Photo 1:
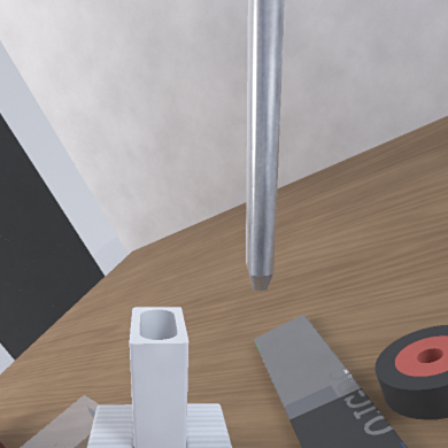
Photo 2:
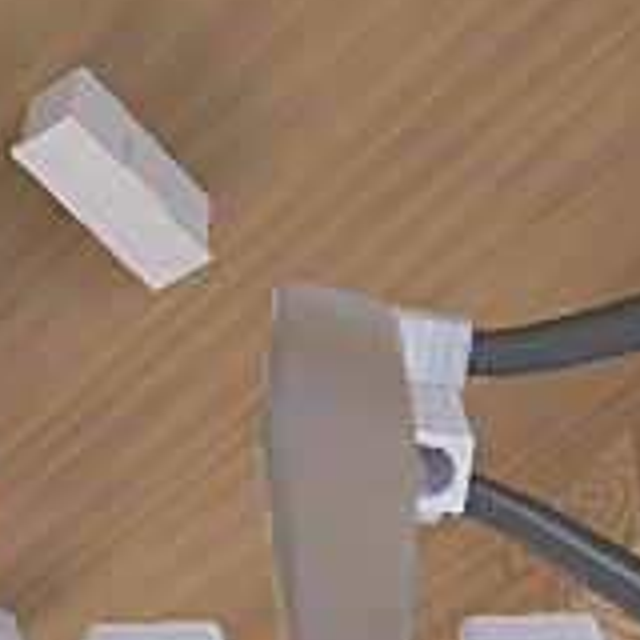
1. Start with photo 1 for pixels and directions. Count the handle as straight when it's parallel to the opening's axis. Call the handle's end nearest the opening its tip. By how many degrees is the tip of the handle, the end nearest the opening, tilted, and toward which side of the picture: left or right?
4° to the right

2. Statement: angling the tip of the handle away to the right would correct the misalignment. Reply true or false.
false

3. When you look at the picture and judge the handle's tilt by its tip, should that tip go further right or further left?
The tip should go further left.

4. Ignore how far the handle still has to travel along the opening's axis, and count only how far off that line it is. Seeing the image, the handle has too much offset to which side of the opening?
The right

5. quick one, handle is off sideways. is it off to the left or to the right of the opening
to the right

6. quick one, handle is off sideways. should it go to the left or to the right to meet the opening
to the left

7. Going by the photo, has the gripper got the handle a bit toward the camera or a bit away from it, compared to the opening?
A bit away from the camera, 13 mm.
